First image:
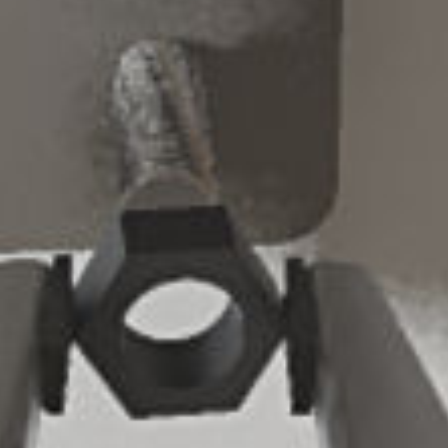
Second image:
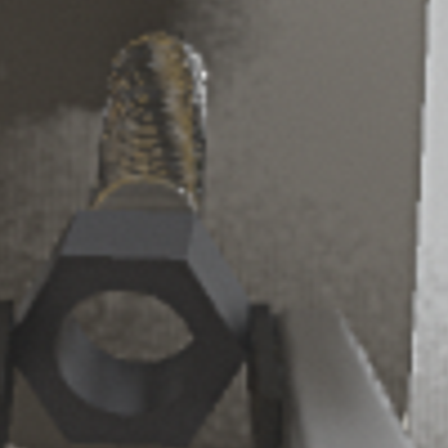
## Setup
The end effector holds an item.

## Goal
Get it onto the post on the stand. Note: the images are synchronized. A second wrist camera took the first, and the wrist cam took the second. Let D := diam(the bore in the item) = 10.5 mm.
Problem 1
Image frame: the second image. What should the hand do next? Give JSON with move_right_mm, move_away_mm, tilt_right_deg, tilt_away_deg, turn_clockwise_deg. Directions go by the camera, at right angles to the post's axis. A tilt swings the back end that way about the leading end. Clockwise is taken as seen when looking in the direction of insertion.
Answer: {"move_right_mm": 0.0, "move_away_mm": 0.0, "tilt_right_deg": 4, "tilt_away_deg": 0, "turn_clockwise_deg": 0}

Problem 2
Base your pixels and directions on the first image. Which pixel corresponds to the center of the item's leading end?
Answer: x=172, y=287

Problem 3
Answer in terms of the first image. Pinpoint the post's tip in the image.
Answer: x=167, y=218

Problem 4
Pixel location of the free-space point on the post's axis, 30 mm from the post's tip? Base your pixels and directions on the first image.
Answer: x=180, y=383

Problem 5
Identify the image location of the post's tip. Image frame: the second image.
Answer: x=144, y=229

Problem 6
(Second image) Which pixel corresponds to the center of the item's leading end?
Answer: x=138, y=302

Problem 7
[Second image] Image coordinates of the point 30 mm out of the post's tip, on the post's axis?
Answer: x=128, y=405

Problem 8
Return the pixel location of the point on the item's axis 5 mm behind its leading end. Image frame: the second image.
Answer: x=130, y=331

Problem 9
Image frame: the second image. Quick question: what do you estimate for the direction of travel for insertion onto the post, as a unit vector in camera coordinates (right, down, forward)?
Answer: [0.02, -0.42, 0.91]

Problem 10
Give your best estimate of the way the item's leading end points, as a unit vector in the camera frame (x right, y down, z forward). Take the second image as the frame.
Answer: [0.10, -0.41, 0.91]

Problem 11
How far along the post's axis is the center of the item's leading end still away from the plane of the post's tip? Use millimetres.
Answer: 13.8 mm

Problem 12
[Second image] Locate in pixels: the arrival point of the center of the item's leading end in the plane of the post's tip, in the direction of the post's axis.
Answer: x=145, y=228

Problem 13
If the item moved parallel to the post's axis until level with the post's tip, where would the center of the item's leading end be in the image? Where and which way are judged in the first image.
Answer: x=167, y=218

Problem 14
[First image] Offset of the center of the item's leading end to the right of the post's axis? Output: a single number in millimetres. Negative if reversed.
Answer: 0.0
